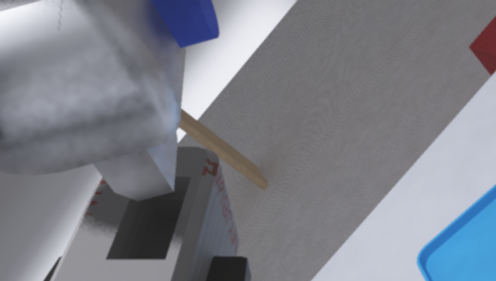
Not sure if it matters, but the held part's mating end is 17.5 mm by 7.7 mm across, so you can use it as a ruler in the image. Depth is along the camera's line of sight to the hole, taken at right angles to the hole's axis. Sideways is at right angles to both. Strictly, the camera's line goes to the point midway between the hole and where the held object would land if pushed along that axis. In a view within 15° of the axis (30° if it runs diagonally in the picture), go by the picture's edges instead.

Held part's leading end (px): (159, 168)
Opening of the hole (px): (151, 215)
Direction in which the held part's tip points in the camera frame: [0.19, 0.64, 0.74]
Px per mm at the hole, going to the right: 6.2
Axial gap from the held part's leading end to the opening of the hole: 9 mm
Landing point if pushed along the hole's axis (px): (173, 208)
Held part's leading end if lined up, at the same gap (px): (134, 175)
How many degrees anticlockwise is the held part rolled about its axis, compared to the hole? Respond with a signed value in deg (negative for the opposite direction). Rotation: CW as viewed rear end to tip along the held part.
+10.6
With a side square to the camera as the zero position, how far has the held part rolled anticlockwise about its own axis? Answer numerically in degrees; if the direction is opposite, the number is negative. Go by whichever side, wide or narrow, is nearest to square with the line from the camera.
-23.7
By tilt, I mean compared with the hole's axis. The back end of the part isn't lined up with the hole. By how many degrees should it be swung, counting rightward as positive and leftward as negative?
+10.0°
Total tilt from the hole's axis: 11.0°
